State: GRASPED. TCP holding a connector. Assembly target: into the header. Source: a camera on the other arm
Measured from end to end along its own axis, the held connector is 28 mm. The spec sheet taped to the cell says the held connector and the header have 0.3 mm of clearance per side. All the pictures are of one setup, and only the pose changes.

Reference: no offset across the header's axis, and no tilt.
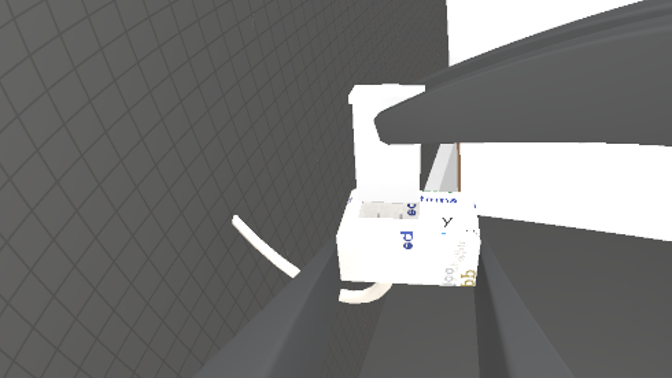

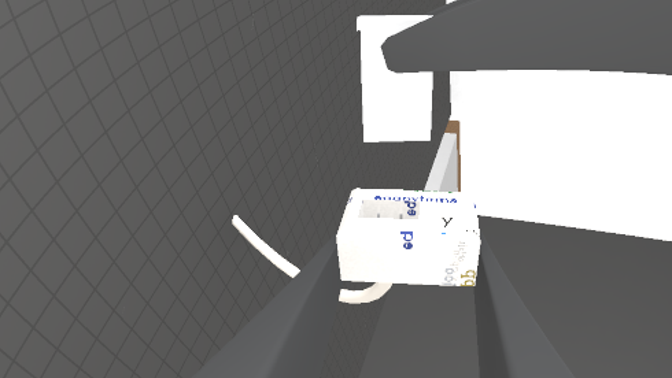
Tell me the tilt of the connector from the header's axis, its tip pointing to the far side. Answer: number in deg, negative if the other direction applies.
0
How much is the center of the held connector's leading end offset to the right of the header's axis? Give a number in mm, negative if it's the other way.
+1.8
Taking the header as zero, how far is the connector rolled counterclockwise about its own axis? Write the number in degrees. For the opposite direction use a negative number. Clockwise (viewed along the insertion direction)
+8
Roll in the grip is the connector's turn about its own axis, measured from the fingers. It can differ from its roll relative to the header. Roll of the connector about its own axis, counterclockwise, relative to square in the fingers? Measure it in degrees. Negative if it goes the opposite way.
+8
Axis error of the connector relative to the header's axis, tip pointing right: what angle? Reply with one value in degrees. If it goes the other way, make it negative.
0
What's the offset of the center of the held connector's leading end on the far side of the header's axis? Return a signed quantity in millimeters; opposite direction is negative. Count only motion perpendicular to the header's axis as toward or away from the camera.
-1.3
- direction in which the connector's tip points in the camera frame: [-0.02, 0.80, 0.60]

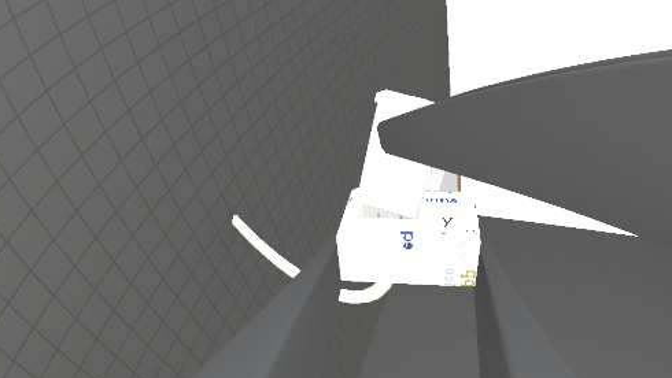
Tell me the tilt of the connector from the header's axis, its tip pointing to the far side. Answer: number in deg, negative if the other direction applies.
-8
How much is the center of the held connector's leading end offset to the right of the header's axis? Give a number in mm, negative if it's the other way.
-0.1
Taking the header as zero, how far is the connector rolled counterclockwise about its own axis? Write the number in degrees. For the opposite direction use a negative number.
-9
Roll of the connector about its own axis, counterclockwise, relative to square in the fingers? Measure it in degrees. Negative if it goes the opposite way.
+27
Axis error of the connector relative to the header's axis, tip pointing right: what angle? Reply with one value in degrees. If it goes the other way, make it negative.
-13
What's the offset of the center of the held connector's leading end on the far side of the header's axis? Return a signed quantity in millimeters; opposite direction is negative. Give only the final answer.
-1.8
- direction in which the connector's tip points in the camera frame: [-0.24, 0.86, 0.45]

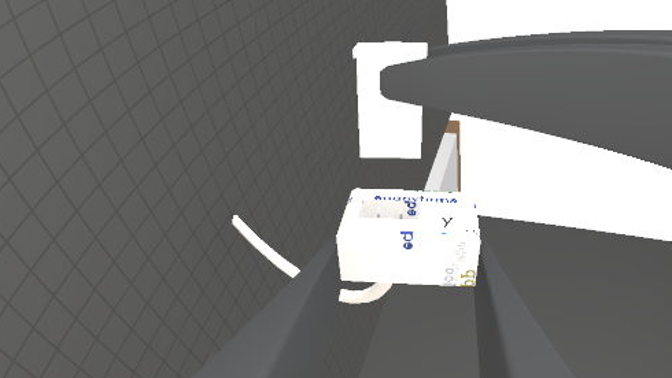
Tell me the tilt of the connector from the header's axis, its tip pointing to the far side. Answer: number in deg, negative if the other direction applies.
0
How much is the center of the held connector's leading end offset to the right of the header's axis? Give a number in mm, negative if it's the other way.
+0.7
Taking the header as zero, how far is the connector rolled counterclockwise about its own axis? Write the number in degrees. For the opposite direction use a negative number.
+1
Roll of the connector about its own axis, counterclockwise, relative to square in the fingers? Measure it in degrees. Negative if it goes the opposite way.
+1
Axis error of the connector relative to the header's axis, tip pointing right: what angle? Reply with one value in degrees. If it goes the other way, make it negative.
0
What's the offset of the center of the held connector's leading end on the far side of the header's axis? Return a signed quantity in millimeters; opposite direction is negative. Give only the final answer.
+6.0
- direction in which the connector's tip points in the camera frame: [-0.02, 0.80, 0.60]
